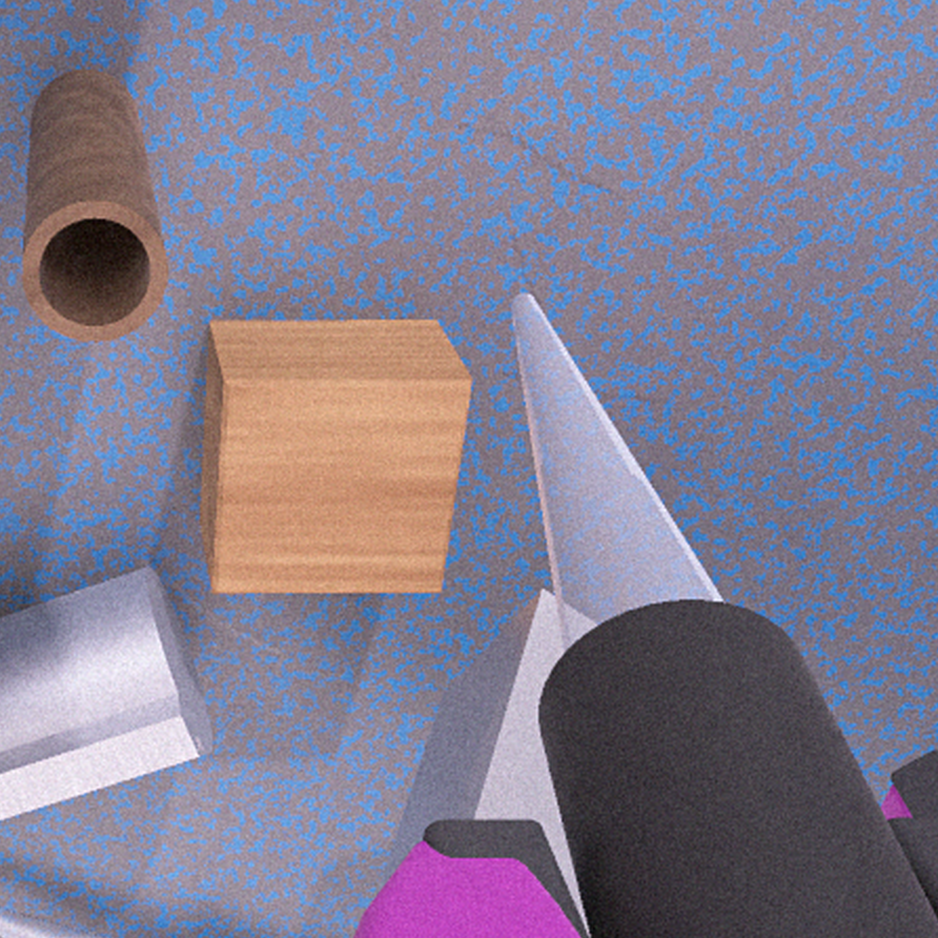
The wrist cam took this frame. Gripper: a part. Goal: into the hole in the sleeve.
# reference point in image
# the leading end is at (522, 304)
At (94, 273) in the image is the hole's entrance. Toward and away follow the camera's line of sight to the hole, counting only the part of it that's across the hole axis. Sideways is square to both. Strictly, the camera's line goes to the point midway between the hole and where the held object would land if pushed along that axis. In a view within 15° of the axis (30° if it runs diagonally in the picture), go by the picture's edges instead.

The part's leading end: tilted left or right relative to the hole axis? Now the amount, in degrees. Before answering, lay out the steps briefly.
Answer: Leading end at (522, 304)
50 mm back along its center line: (656, 665)
If it were straight, that would be at (773, 631)
The difference has a component of 120.5 px left
At about 19.54 px/mm, that's 120.5 / 19.54 = 6.2 mm
Its back end leans asin(6.2 / 50) = 7° that way, so its leading end points right
Answer: 7° right

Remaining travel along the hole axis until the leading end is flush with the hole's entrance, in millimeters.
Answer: 20.7 mm

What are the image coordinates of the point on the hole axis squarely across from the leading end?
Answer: (100, 355)

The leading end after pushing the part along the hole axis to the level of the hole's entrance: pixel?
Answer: (463, 227)
